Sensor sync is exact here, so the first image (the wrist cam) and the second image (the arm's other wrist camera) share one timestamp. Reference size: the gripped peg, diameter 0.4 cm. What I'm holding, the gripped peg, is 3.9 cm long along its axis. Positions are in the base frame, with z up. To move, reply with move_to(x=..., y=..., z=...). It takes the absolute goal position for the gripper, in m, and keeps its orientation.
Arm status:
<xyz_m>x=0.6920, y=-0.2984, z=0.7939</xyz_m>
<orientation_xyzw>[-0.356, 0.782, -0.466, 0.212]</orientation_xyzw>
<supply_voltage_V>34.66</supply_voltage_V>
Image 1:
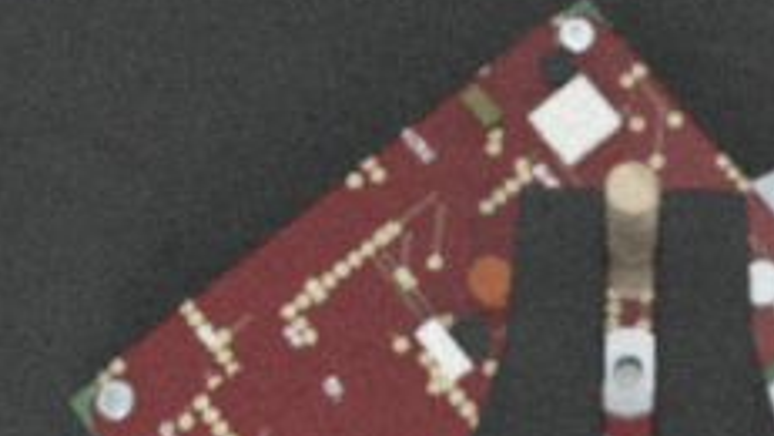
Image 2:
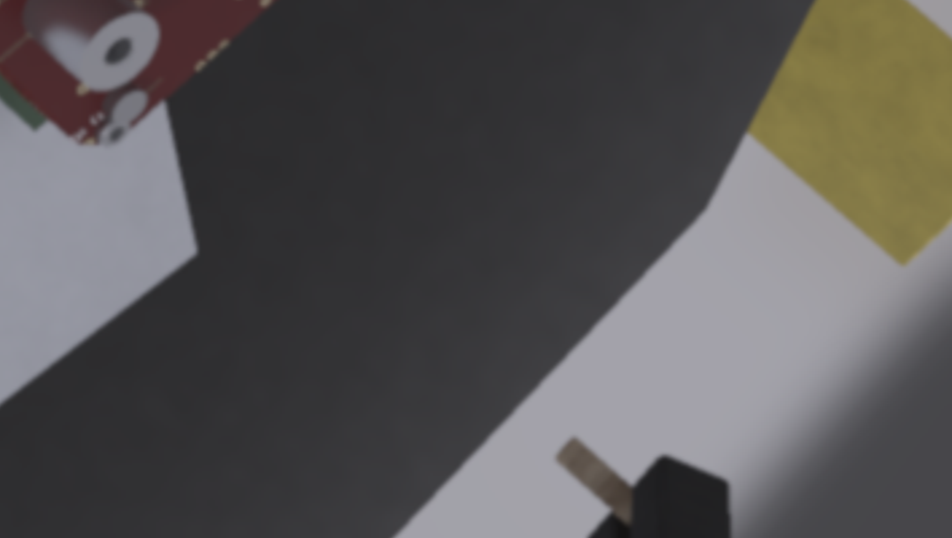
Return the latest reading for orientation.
[-0.356, 0.782, -0.466, 0.212]
